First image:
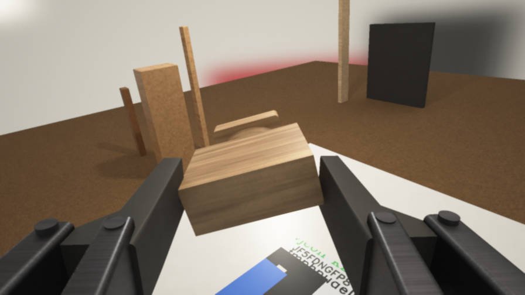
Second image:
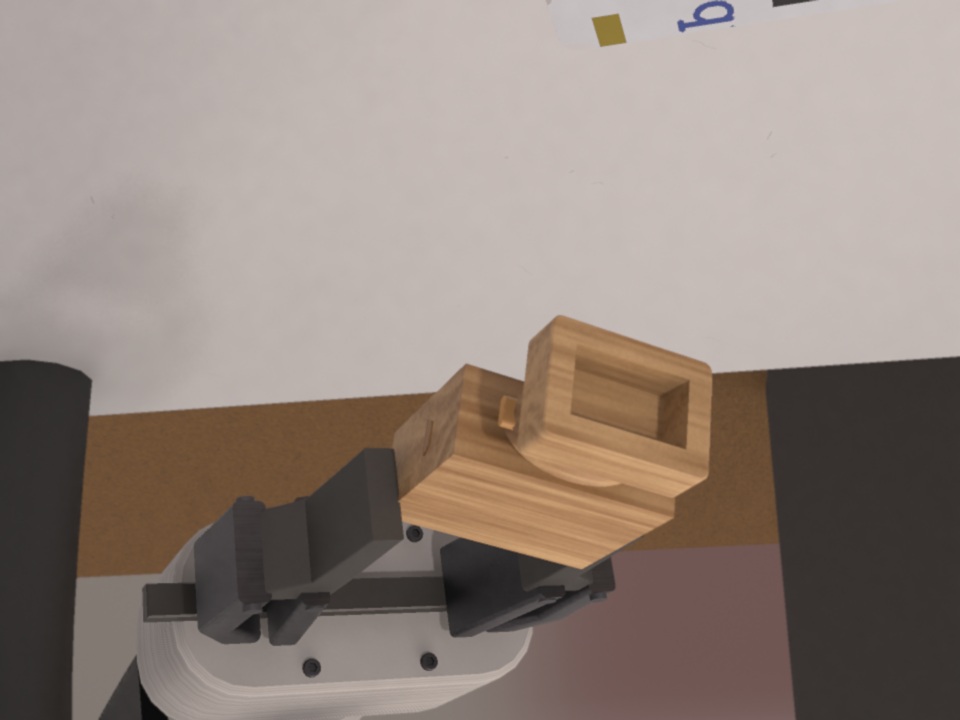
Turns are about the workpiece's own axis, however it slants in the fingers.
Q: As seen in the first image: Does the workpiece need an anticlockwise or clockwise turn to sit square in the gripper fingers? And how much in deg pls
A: 15 degrees clockwise
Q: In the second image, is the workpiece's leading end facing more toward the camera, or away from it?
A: toward
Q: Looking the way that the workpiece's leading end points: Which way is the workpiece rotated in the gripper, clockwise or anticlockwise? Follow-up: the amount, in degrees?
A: 15 degrees anticlockwise
